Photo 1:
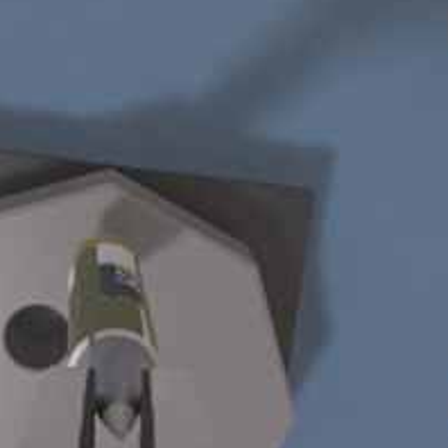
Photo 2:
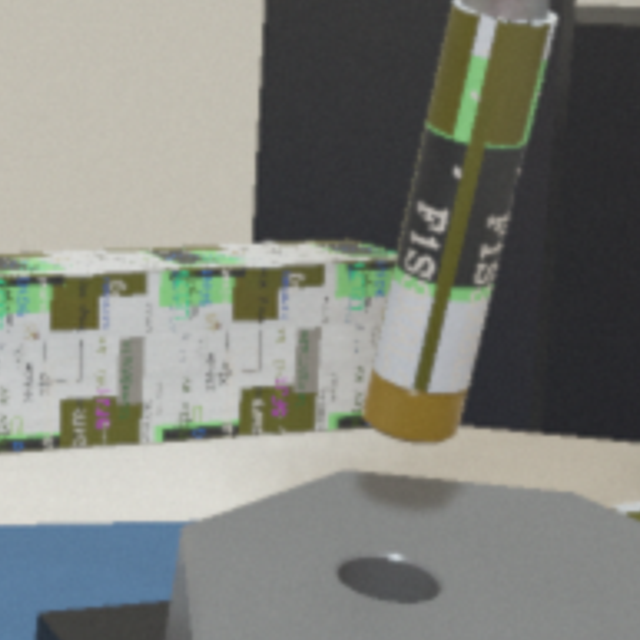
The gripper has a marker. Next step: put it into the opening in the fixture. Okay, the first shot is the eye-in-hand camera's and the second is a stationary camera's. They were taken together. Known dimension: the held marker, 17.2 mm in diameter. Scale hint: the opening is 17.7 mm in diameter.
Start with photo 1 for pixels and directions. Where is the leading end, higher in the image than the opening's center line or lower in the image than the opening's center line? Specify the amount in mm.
higher, 22.8 mm
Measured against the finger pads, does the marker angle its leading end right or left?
left
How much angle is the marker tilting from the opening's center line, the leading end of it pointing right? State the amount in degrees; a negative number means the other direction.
-2
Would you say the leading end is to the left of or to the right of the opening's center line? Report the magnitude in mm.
right, 17.7 mm
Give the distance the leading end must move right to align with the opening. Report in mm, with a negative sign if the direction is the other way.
-17.7
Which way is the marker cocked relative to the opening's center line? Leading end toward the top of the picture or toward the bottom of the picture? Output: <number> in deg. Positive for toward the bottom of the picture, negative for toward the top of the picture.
-1
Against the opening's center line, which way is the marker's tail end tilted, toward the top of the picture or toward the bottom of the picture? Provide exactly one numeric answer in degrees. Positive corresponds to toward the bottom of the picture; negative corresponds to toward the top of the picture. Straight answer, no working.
1
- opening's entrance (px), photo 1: [37, 338]
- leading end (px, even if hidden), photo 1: [104, 267]
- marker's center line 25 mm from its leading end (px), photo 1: [107, 295]
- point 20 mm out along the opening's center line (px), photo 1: [32, 361]
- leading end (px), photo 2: [408, 426]
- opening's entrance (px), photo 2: [389, 577]
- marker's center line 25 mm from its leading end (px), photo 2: [438, 297]
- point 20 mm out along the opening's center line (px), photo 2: [409, 472]
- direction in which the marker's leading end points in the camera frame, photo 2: [-0.12, 0.89, 0.43]
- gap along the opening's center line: 16.5 mm
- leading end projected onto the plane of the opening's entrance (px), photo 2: [392, 508]
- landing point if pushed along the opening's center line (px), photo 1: [104, 253]
